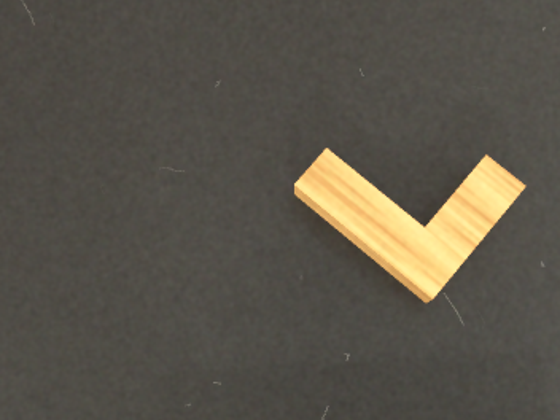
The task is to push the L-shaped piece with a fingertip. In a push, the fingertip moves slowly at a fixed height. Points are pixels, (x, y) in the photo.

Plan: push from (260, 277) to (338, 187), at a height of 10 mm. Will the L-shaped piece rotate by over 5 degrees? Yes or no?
Yes
